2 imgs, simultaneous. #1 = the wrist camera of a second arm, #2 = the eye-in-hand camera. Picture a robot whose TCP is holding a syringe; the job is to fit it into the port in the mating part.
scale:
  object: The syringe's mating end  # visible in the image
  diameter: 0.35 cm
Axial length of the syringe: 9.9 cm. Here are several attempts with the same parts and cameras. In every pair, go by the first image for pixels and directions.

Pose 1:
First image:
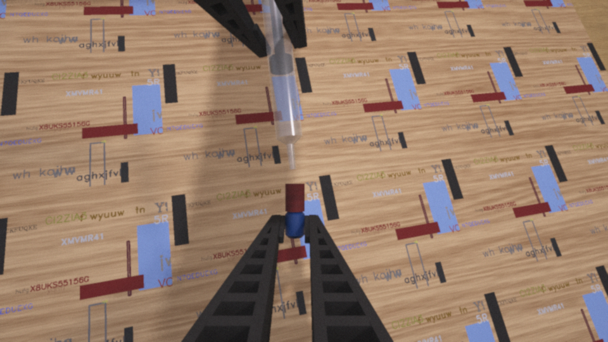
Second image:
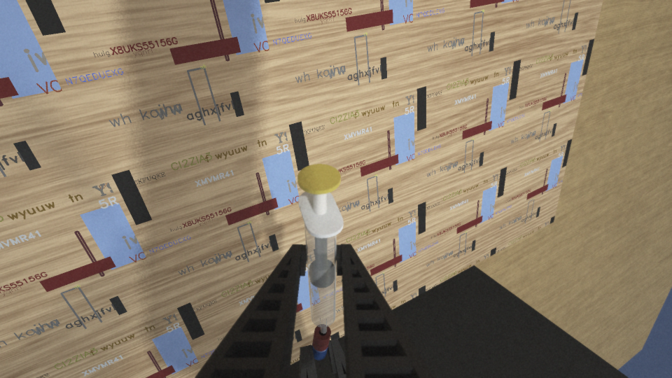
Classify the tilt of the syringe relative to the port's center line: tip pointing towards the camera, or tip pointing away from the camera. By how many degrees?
Towards, 2°
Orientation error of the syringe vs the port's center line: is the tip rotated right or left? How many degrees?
Right, 6°

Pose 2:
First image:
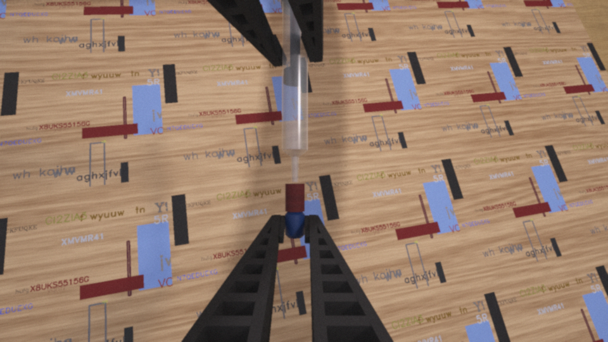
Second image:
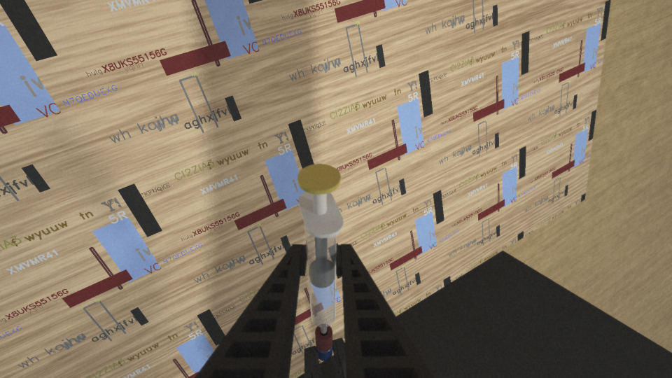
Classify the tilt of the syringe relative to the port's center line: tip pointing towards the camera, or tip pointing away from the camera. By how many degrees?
0°
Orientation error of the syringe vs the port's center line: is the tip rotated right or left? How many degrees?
0°

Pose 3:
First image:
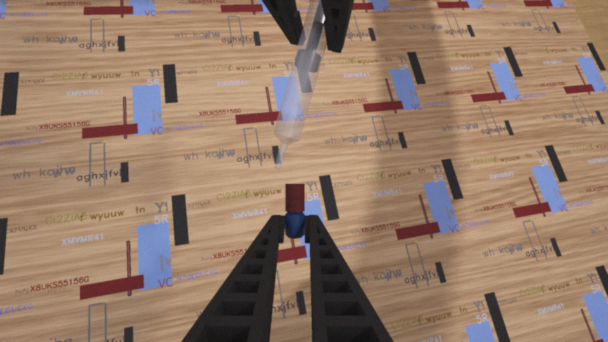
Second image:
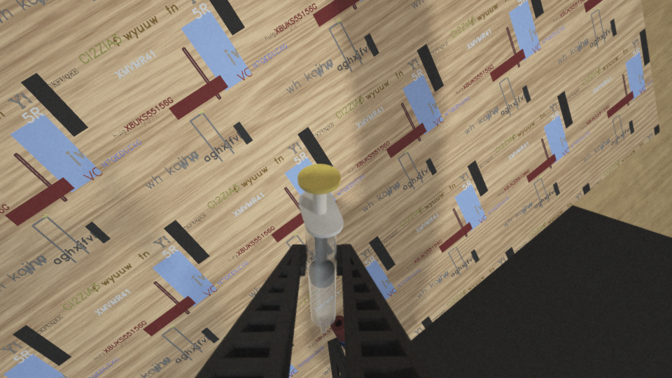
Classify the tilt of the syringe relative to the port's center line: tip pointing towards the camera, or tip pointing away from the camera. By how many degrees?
Away, 6°
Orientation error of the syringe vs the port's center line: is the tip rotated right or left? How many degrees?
Left, 16°

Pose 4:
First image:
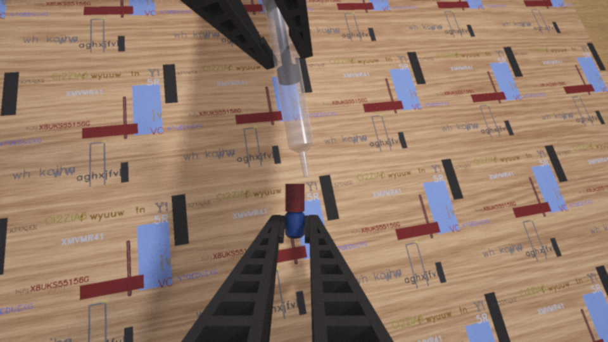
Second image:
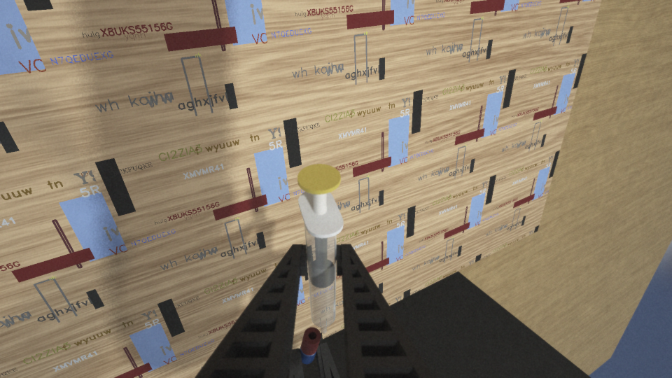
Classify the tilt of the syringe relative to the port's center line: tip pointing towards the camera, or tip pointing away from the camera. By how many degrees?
Towards, 3°
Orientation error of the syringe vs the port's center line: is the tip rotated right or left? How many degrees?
Right, 10°

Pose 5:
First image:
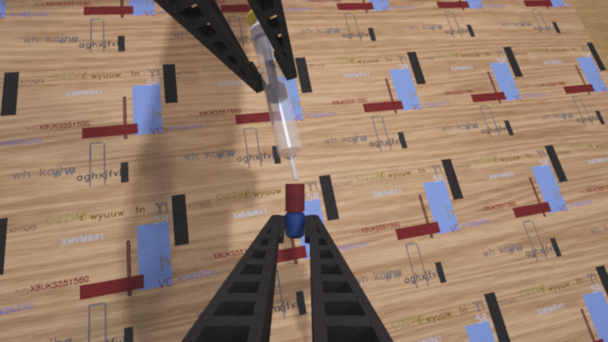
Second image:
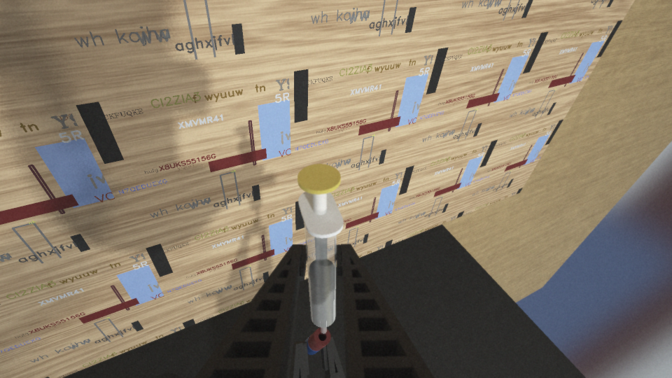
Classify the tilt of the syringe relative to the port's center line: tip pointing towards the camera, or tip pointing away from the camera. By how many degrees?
Towards, 18°
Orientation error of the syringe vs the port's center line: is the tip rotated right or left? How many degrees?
Right, 12°
